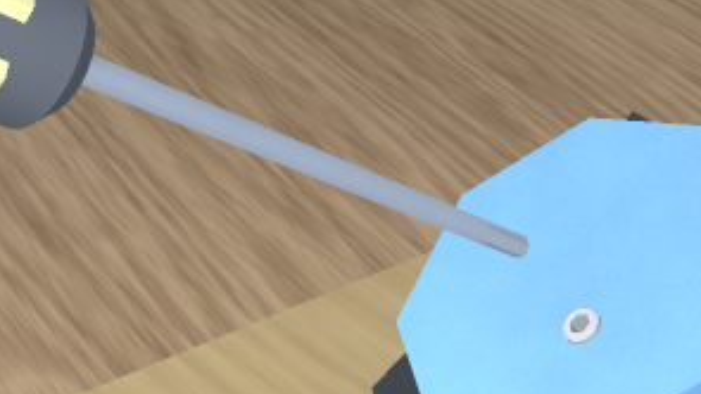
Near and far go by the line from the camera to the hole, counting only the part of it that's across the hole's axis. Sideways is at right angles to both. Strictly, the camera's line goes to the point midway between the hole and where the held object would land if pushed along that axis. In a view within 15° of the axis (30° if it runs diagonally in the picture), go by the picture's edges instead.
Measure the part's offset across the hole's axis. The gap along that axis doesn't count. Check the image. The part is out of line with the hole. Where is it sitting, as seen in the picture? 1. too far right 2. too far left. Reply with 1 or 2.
1
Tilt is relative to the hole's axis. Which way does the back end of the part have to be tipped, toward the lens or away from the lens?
Away from the lens
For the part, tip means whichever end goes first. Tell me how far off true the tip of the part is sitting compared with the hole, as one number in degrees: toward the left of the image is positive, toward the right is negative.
-20°
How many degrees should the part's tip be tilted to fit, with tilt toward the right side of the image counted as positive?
-20°
